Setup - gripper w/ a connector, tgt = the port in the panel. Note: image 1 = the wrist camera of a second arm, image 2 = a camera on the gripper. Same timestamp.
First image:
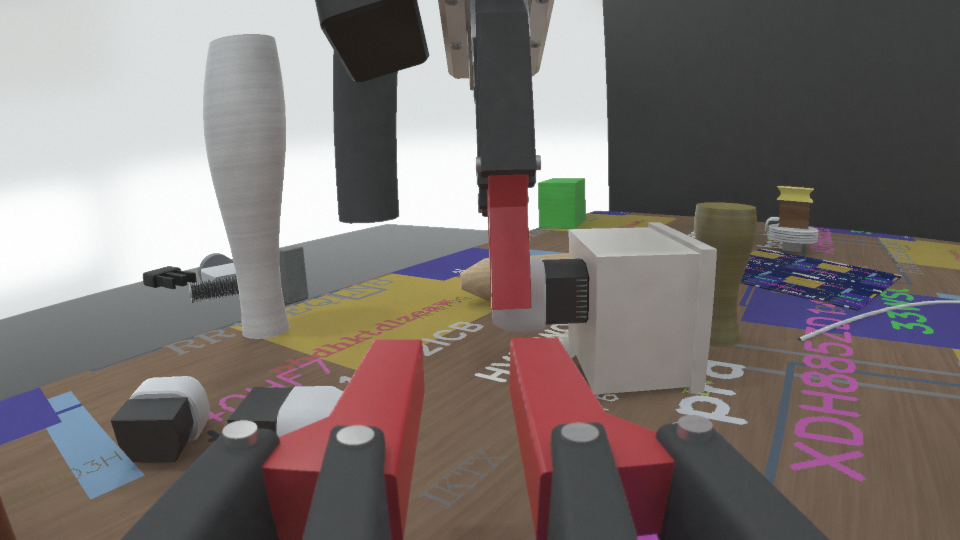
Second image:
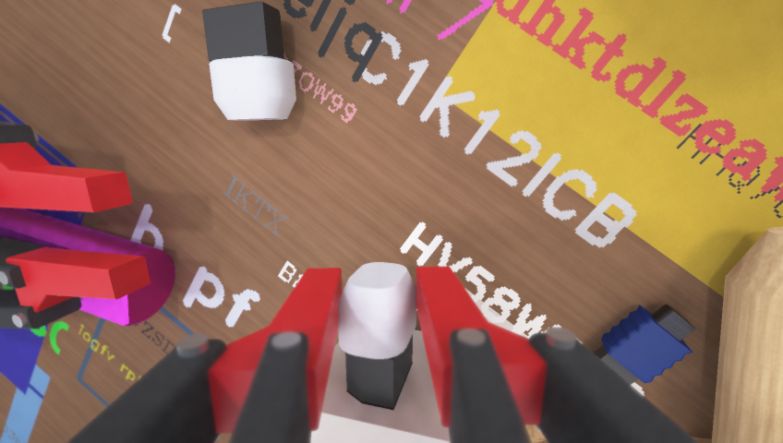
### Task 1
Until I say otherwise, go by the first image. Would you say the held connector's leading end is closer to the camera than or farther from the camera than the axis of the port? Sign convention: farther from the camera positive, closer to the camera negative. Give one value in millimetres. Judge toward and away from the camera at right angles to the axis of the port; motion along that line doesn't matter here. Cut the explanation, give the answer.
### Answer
0.0
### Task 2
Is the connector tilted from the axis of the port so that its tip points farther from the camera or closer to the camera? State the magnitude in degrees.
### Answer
0 degrees
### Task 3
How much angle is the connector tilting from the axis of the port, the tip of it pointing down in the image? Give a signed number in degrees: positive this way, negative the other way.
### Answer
0
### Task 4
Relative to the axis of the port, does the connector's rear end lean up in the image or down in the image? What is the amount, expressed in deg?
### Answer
0 degrees
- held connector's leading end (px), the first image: (584, 292)
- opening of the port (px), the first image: (584, 292)
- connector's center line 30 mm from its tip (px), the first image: (495, 296)
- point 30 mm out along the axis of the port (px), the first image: (495, 296)
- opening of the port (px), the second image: (379, 379)
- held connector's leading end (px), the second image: (379, 378)
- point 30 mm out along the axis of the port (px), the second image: (378, 279)
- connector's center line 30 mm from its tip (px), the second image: (378, 278)
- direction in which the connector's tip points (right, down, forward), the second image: [0.00, 0.97, 0.25]
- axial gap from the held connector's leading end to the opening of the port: 0.2 mm
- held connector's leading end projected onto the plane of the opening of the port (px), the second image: (379, 379)
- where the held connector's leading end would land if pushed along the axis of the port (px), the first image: (584, 292)
